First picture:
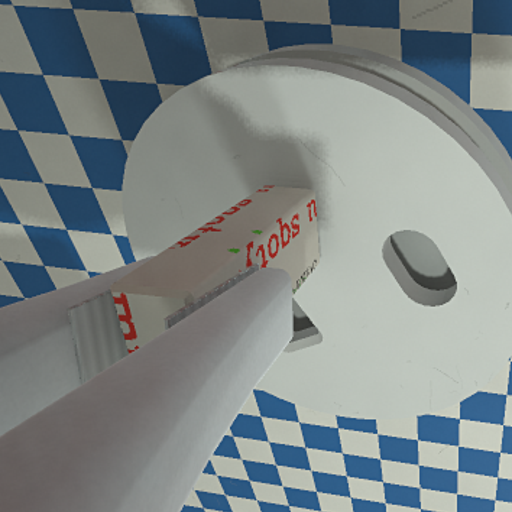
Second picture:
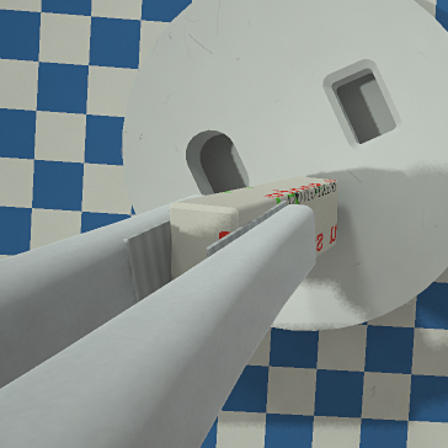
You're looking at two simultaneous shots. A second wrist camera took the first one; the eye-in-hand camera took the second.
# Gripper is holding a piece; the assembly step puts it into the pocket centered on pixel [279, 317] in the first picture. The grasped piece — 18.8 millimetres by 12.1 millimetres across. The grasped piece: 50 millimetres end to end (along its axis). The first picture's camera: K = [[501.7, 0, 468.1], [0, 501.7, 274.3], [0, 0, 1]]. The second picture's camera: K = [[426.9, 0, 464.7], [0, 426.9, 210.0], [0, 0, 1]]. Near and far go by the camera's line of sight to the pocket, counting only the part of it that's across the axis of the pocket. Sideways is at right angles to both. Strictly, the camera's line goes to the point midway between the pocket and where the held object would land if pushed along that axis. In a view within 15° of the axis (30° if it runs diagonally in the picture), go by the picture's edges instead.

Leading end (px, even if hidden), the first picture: (293, 225)
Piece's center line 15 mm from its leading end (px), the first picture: (265, 250)
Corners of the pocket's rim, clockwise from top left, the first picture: (240, 297), (275, 284), (318, 337), (283, 348)
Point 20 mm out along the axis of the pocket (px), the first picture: (242, 369)
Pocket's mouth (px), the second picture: (362, 104)
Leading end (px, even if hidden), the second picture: (317, 210)
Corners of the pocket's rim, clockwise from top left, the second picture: (328, 82), (368, 64), (396, 126), (356, 144)
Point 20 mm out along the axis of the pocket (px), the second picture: (345, 86)
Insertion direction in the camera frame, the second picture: [-0.03, -0.02, 1.00]
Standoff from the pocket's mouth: 1.8 mm
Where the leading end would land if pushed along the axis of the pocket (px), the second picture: (319, 210)
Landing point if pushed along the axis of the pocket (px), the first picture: (296, 221)
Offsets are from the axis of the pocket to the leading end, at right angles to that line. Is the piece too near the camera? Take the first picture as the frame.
Yes
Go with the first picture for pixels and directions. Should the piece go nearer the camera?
No
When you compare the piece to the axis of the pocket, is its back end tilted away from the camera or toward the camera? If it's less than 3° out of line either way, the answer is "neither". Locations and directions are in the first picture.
Toward
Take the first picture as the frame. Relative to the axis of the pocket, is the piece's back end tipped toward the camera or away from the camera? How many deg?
9° toward
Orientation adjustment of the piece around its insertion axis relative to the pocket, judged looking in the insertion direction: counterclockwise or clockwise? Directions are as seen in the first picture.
counterclockwise
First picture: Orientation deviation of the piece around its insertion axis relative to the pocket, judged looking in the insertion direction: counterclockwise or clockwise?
clockwise
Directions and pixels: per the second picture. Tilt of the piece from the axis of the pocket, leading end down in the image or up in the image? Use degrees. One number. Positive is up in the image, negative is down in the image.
+9
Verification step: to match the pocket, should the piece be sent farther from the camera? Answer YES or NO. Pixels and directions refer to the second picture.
NO
